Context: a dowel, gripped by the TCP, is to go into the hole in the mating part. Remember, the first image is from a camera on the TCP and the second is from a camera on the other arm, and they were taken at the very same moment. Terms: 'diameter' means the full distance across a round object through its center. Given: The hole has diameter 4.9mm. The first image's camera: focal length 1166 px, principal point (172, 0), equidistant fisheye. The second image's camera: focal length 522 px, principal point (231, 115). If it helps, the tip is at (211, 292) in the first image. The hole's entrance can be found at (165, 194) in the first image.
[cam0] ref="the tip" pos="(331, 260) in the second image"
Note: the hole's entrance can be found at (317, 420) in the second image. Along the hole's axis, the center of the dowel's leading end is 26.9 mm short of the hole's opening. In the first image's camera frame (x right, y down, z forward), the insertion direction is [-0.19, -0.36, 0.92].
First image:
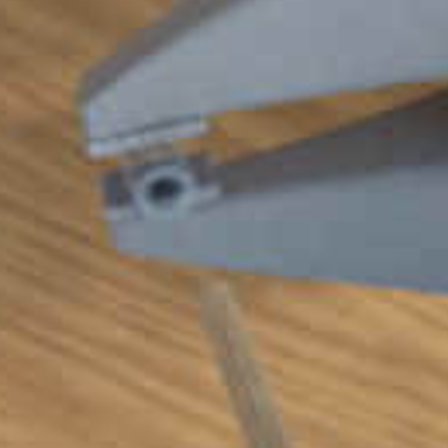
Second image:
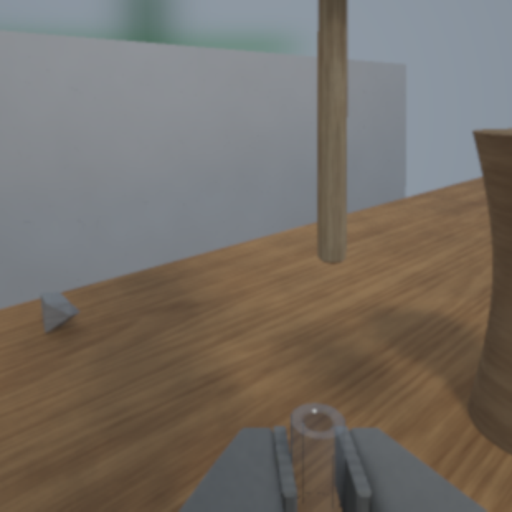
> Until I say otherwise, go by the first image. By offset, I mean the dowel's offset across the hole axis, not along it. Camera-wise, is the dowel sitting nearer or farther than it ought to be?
nearer

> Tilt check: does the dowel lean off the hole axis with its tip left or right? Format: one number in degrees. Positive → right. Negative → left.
0

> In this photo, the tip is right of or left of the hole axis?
right

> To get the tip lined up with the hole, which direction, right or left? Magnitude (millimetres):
left, 1.2 mm
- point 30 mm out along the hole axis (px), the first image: (212, 323)
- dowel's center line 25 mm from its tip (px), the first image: (265, 433)
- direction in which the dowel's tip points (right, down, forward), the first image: [-0.19, -0.36, 0.92]
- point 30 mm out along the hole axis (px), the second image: (318, 239)
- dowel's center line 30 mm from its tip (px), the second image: (332, 67)
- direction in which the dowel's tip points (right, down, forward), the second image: [0.01, 1.00, 0.07]
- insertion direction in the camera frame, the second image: [0.01, 1.00, 0.07]
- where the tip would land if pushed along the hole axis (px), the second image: (330, 424)
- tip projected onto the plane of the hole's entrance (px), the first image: (169, 180)

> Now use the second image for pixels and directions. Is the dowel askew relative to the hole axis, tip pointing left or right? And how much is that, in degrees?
0 deg

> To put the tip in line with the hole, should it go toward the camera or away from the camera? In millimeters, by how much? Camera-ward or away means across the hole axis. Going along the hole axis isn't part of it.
away, 0.6 mm
